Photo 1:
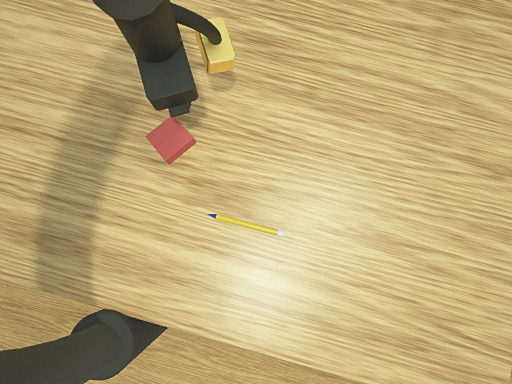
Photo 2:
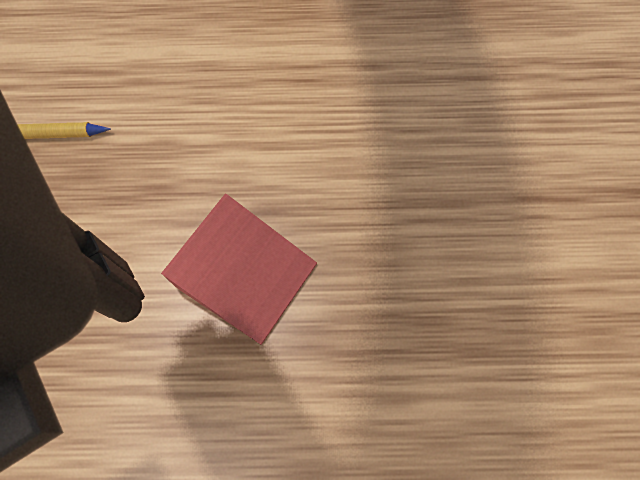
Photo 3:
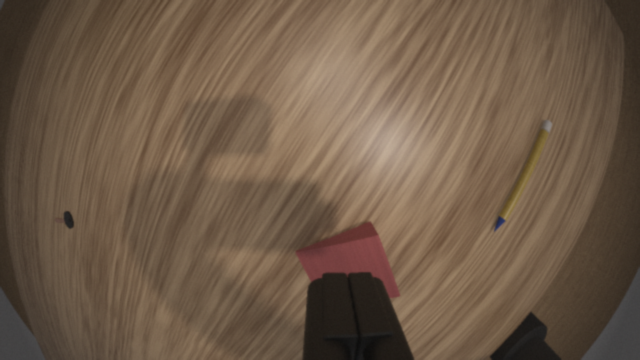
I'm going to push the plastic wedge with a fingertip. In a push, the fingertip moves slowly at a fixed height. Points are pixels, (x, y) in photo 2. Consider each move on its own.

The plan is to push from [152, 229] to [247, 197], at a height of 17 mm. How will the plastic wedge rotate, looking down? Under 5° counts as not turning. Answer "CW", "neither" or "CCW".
CW

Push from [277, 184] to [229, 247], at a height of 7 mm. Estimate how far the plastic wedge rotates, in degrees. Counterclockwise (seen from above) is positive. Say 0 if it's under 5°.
8

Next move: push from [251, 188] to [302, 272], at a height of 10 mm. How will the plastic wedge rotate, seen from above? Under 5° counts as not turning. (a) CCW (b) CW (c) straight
b

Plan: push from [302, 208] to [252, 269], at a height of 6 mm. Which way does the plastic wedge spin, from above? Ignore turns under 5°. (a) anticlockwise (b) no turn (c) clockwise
c

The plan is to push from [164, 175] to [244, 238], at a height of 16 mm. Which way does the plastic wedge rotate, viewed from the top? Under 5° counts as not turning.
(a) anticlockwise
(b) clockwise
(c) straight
b

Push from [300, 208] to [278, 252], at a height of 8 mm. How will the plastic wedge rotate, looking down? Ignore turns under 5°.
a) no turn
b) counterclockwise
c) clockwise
c

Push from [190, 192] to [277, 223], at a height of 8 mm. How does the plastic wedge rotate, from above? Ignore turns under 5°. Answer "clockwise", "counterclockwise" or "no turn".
clockwise
